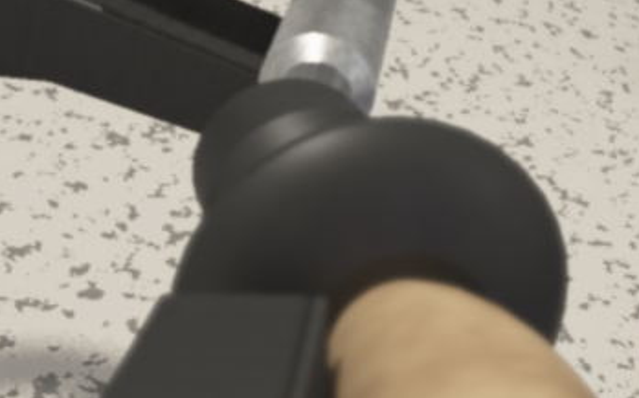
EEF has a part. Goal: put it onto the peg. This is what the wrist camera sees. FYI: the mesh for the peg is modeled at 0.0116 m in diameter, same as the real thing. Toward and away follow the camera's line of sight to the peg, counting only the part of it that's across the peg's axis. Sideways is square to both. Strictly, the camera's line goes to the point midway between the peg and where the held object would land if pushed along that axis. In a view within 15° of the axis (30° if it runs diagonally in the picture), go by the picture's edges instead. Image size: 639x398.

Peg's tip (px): (314, 97)
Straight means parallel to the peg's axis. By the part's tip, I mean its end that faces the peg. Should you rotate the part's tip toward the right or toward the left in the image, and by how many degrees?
Toward the right, 19.4°
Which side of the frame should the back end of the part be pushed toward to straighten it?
Left
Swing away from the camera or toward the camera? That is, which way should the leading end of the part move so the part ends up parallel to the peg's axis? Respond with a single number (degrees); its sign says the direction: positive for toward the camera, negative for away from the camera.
8.5
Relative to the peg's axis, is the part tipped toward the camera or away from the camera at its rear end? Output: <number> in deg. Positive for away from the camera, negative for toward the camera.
-8.5
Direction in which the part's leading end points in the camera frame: [-0.38, -0.45, 0.81]
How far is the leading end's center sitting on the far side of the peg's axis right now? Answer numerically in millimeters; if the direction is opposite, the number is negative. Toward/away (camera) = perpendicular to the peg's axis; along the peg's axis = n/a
-1.4
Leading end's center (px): (286, 167)
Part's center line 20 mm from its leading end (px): (349, 267)
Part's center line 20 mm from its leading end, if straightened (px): (249, 279)
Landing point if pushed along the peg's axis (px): (314, 83)
